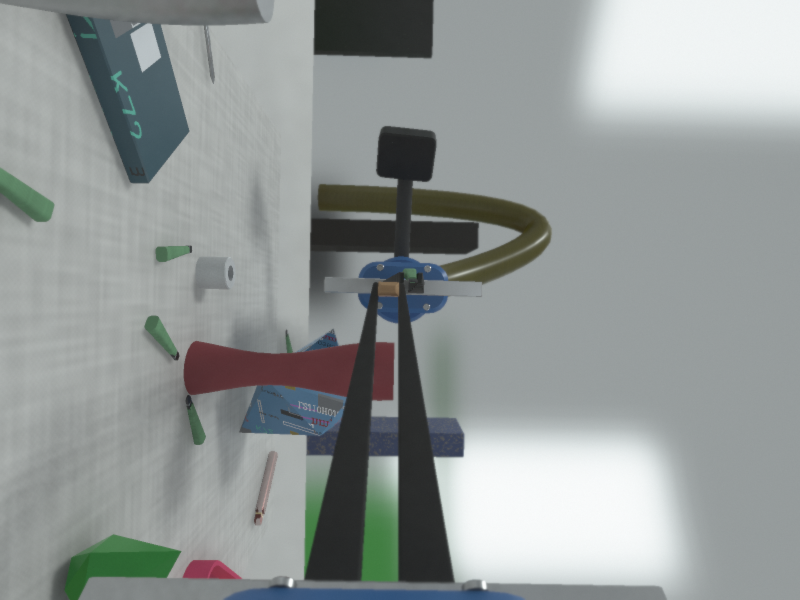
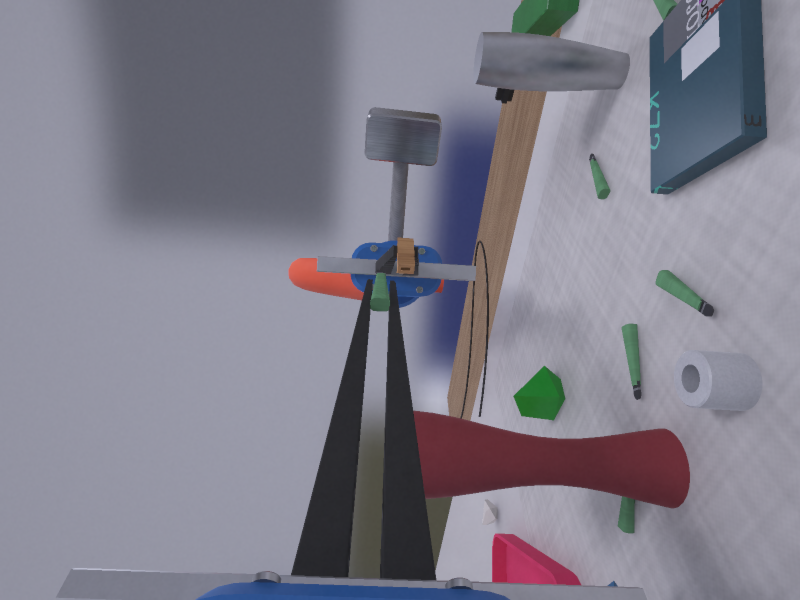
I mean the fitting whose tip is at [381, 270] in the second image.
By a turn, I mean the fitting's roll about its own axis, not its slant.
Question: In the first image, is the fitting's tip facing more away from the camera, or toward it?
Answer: Toward
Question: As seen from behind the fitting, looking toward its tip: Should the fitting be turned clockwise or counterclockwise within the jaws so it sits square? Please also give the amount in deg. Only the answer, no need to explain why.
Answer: 0°
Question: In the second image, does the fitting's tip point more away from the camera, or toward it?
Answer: Away
